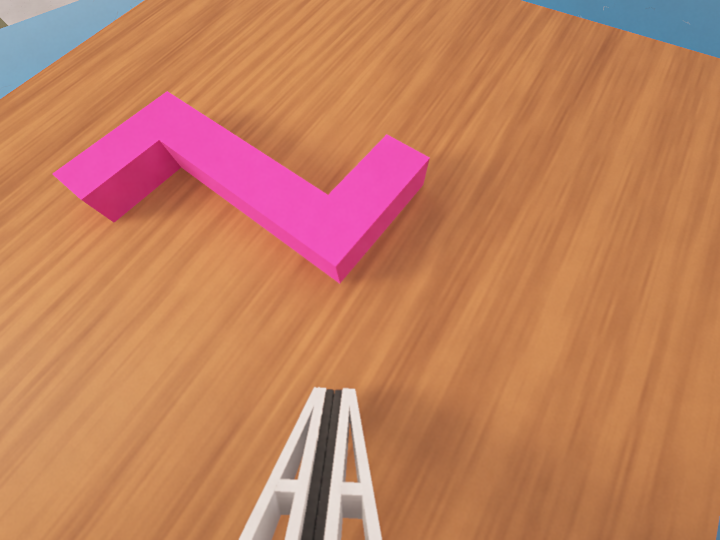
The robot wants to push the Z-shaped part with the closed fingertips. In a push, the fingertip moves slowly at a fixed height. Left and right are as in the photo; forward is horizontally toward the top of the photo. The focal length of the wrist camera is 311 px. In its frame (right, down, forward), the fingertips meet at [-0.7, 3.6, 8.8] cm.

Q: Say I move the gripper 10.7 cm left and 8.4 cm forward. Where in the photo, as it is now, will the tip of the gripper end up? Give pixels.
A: [71, 168]

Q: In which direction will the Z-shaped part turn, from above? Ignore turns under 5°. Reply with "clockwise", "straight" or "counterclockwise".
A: clockwise
